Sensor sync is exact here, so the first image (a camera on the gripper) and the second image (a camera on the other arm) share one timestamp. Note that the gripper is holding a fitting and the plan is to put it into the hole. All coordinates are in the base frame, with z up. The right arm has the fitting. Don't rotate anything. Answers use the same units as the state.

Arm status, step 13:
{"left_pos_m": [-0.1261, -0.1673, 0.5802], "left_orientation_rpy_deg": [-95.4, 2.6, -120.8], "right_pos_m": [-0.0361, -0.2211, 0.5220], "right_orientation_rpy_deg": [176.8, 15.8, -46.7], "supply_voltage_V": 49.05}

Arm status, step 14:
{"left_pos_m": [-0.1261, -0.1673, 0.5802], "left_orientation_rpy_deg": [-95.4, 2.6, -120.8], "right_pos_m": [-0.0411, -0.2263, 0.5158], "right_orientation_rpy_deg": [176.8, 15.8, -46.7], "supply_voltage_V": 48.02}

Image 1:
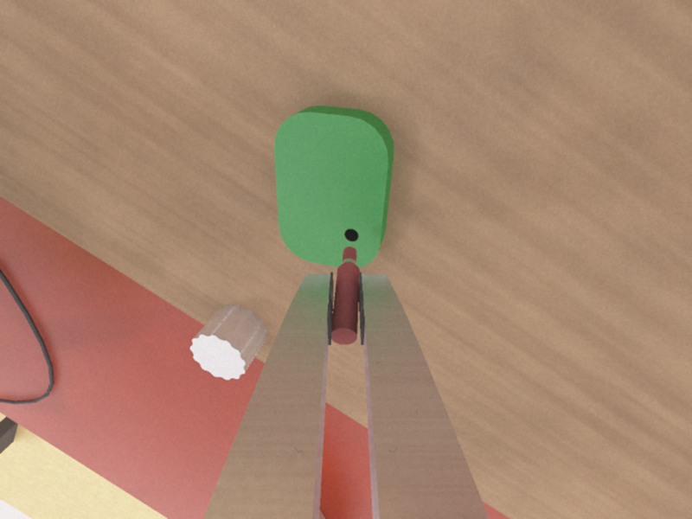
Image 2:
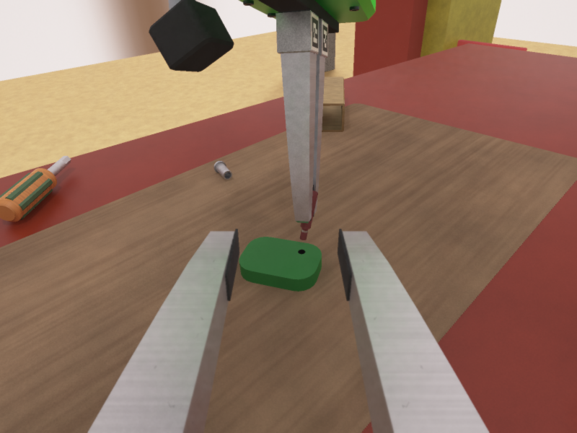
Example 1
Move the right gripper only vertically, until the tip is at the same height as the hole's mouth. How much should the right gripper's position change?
[0.0000, 0.0000, -0.0084]
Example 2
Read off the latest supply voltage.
48.02 V
